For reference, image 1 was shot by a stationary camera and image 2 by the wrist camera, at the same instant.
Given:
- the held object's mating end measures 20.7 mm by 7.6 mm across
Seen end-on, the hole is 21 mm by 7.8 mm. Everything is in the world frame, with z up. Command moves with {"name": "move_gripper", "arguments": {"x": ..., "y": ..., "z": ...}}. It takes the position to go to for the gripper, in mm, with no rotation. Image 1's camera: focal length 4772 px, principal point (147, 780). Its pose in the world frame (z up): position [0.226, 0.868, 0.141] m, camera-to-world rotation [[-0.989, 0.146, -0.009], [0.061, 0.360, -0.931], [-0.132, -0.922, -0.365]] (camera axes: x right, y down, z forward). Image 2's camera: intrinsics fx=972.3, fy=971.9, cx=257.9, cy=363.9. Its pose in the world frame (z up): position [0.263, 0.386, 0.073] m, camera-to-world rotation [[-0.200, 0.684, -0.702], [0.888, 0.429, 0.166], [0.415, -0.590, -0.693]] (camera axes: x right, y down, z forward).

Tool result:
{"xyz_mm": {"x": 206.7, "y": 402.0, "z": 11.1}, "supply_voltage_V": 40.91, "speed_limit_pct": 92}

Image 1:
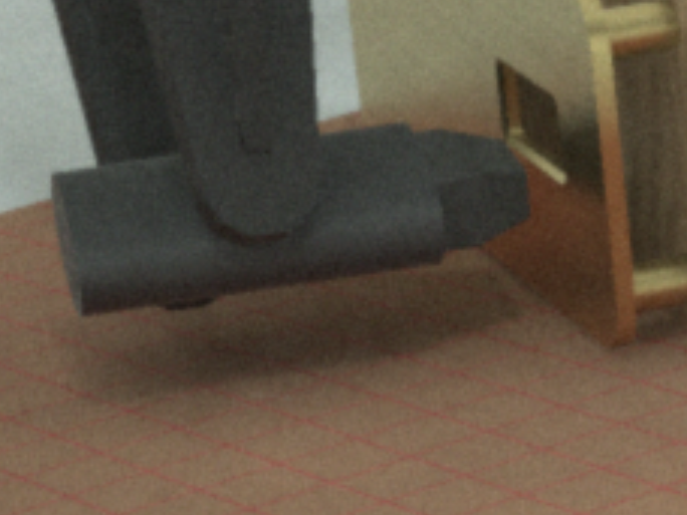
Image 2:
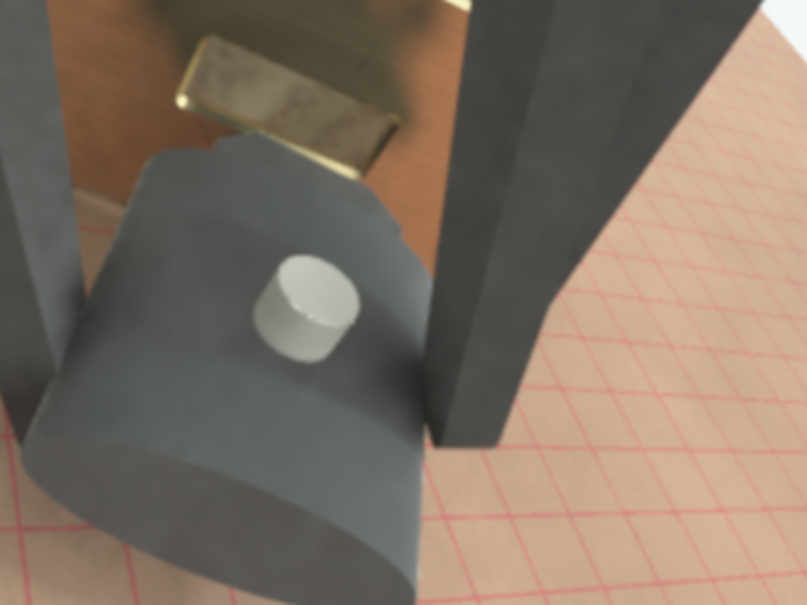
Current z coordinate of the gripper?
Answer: 11.1 mm

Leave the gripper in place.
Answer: {"name": "move_gripper", "arguments": {"x": 206.7, "y": 402.0, "z": 11.1}}

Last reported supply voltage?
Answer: 40.91 V
